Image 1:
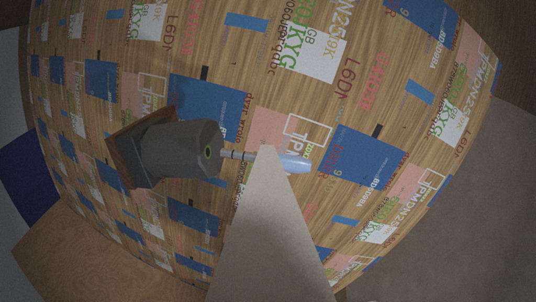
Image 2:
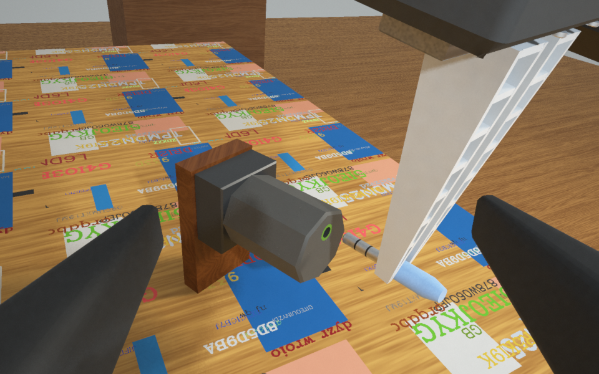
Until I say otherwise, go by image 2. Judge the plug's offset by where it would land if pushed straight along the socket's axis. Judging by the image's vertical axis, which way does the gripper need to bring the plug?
Down
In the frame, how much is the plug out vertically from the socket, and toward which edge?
2.5 mm, toward the top edge
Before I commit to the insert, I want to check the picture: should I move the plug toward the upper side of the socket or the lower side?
Move it toward the lower side in the picture.
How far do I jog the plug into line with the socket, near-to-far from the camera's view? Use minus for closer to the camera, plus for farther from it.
+1.1 mm
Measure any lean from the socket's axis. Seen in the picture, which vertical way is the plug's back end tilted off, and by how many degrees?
Down, 3°
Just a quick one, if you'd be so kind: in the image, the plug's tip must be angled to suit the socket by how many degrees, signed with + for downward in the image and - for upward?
+3°
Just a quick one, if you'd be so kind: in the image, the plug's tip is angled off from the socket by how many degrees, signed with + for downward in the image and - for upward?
-3°
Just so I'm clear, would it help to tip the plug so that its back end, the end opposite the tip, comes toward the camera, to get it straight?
No
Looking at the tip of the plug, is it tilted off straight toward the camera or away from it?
Away
